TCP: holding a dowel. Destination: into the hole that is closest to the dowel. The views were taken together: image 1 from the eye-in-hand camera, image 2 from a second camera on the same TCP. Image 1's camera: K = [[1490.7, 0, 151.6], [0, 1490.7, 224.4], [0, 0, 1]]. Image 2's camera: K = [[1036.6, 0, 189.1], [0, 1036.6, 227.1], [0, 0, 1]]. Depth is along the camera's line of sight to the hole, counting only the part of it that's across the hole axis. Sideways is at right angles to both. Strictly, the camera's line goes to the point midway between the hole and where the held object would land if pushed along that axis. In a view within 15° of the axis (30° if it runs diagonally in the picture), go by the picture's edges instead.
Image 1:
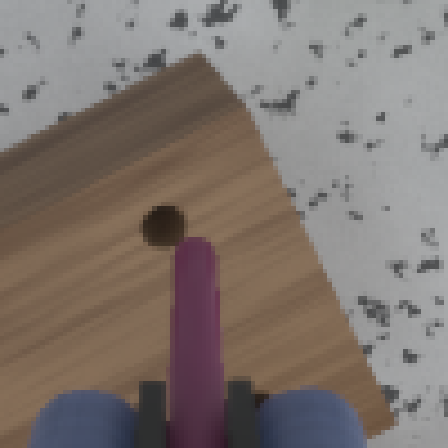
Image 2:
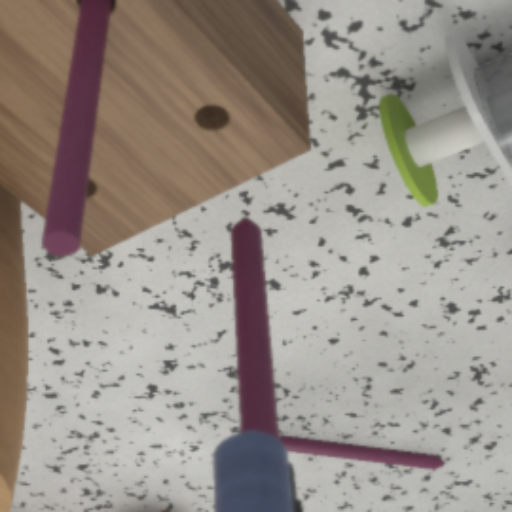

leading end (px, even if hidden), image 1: [194, 250]
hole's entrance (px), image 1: [164, 227]
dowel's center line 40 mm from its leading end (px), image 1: [196, 405]
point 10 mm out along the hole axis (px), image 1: [179, 258]
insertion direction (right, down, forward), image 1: [-0.15, -0.32, 0.94]
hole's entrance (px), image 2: [211, 118]
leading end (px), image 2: [245, 221]
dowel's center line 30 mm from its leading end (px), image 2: [256, 387]
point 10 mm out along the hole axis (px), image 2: [210, 166]
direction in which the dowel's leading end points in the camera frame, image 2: [0.00, -0.62, 0.78]
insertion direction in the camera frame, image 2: [0.03, -0.75, 0.66]
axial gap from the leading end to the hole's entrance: 21.6 mm
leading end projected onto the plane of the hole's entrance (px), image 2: [244, 111]
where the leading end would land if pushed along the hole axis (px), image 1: [160, 185]

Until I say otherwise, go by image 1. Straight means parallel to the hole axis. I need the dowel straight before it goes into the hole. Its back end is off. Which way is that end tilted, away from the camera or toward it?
Toward the camera.

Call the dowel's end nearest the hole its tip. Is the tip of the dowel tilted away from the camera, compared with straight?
Yes

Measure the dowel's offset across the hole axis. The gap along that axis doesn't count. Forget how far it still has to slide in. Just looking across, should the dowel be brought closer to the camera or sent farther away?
farther away

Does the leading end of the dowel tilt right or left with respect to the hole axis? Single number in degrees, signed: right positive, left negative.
7

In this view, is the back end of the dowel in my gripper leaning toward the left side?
Yes

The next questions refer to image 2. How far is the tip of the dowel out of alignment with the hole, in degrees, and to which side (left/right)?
2 degrees, left
